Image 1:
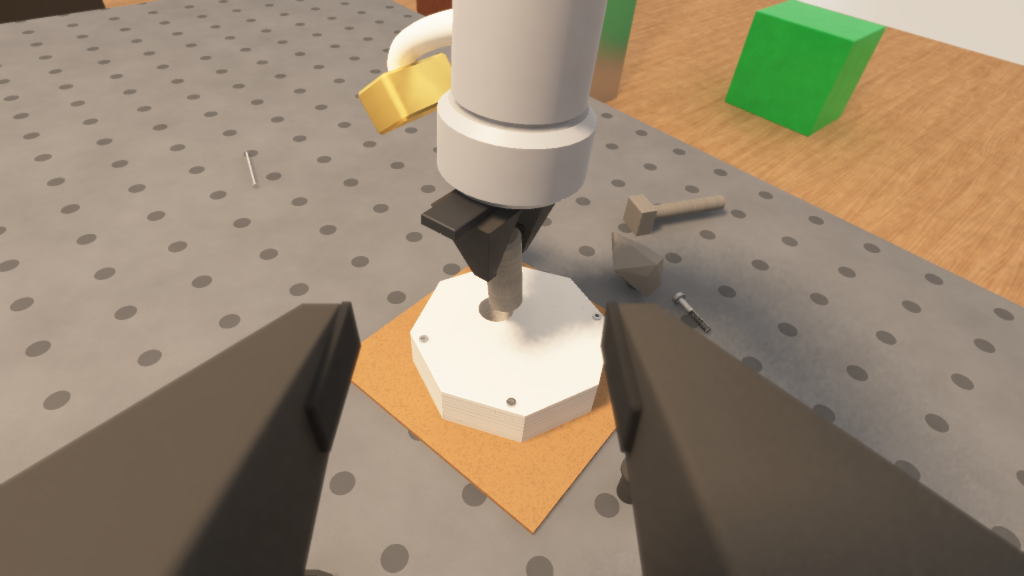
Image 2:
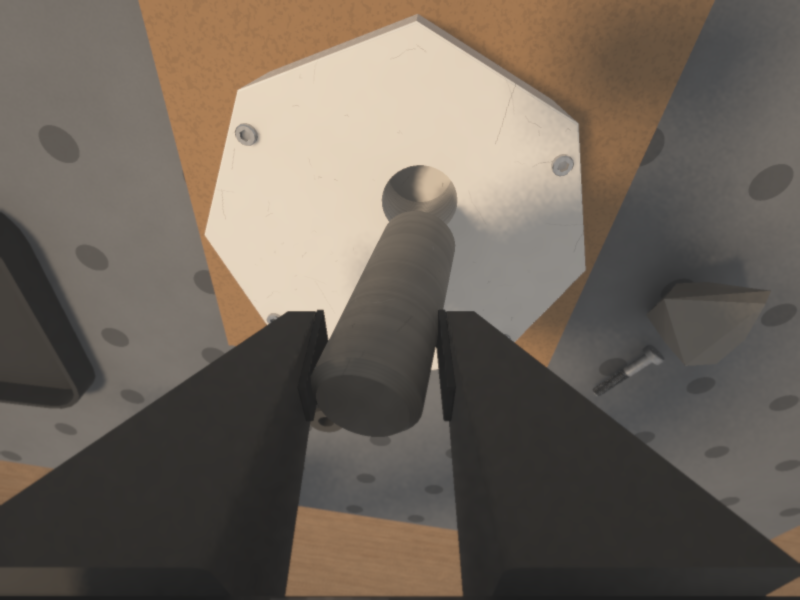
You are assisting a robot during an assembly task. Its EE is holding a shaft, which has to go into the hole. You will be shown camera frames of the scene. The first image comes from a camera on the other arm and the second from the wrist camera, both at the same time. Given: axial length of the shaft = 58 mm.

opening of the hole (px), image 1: [496, 308]
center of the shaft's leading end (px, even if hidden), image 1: [505, 300]
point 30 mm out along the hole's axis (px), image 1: [498, 273]
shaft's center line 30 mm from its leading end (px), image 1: [503, 268]
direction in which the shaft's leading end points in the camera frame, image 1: [0.04, 0.62, 0.78]
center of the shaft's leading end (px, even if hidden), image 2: [419, 241]
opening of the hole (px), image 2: [419, 202]
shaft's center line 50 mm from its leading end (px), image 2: [373, 373]
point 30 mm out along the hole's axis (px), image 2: [418, 257]
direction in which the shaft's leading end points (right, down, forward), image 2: [0.21, -0.61, 0.77]
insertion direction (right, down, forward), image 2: [0.05, -0.62, 0.78]
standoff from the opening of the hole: 0.0114 m
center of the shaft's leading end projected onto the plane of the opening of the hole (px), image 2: [419, 222]
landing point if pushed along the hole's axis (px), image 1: [504, 313]
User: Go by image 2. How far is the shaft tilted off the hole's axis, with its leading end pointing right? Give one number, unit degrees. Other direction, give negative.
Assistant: +9
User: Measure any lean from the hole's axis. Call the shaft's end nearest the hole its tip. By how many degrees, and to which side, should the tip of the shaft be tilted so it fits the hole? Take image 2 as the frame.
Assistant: 9° to the left
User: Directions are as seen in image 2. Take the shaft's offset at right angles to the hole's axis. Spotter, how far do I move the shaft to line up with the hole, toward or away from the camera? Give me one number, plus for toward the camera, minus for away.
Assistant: +6.6 mm
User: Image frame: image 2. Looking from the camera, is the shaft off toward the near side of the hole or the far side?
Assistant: Far side
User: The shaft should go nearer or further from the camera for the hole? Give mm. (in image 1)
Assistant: Further, 3.3 mm.
